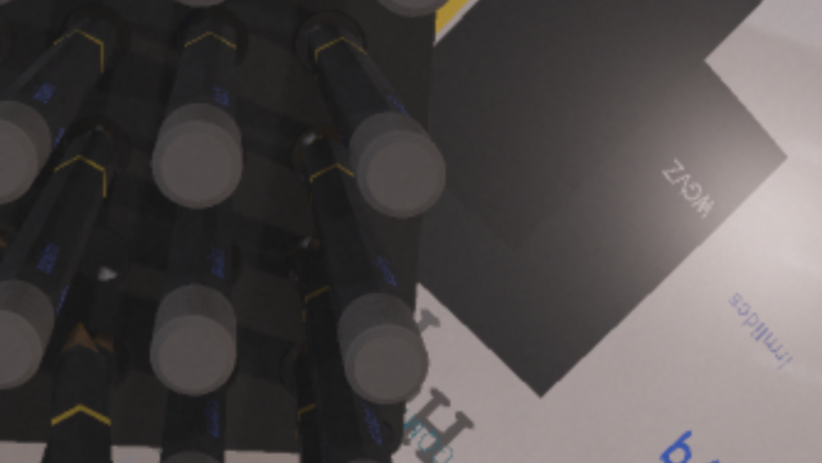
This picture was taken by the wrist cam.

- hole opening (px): (96, 259)
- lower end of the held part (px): (79, 324)
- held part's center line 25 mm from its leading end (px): (79, 377)
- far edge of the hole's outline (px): (86, 287)
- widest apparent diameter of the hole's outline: 64 px
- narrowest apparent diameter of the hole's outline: 60 px
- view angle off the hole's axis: 17°
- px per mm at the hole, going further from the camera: 4.8
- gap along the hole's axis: 31 mm
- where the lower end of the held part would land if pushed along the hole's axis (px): (96, 273)
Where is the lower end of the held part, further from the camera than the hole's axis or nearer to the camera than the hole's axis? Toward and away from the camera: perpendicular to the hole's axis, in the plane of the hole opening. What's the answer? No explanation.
further
